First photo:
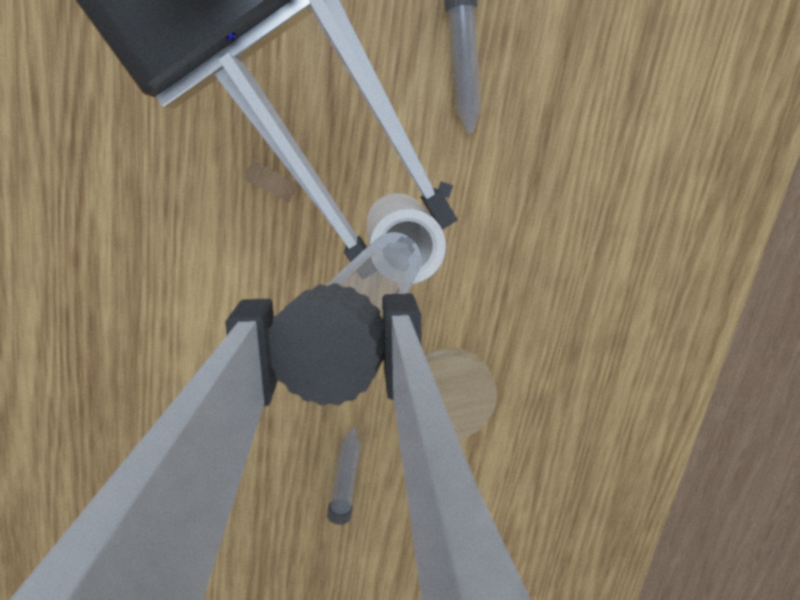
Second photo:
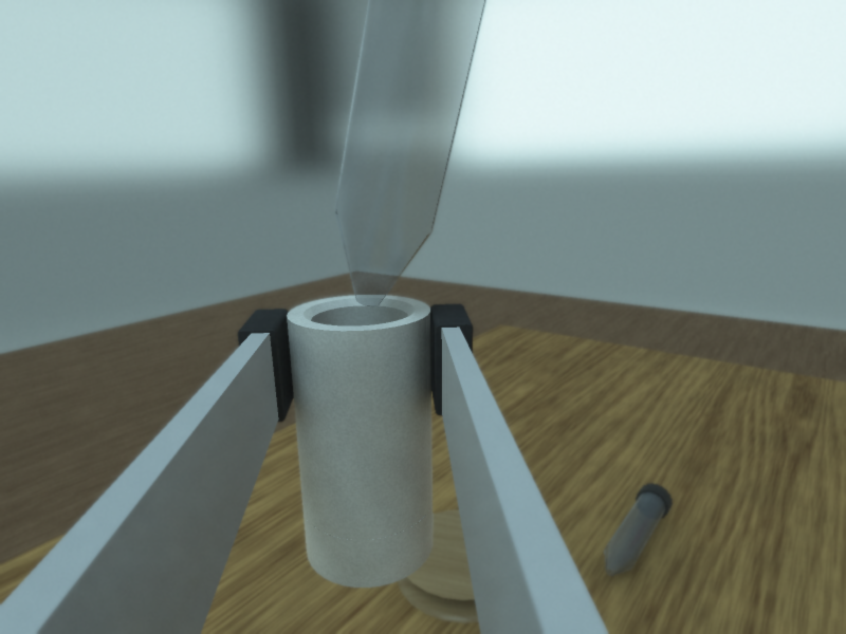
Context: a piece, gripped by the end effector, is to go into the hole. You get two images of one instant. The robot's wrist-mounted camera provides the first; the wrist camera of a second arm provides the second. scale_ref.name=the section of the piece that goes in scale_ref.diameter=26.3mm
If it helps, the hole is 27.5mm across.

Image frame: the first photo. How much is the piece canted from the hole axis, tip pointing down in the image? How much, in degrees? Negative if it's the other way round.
-1
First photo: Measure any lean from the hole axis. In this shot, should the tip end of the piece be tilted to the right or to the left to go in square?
It should be tilted to the left.
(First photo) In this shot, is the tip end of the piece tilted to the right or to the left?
It's tilted to the right.
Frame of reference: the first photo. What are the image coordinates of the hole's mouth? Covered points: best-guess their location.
(407, 247)
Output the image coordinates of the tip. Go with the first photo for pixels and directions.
(402, 248)
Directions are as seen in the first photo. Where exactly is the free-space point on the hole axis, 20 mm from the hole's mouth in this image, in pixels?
(411, 256)
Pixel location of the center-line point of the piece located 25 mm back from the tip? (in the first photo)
(393, 260)
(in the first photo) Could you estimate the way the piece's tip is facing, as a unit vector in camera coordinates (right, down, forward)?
[0.18, -0.31, 0.93]
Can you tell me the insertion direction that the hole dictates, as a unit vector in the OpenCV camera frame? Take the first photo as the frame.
[-0.08, -0.31, 0.95]
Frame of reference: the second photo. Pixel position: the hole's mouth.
(359, 310)
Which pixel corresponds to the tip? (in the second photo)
(367, 301)
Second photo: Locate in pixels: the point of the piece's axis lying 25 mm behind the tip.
(385, 214)
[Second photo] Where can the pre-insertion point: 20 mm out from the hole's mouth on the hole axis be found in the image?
(356, 239)
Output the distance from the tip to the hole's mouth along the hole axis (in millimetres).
2.8
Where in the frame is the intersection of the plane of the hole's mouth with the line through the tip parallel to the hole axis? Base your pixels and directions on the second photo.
(368, 311)
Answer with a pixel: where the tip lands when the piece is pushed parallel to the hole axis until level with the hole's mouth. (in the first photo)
(402, 247)
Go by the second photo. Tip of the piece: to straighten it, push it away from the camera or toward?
Toward
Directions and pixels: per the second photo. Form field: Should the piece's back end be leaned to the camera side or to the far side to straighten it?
The back end should be leaned 8° to the far side.
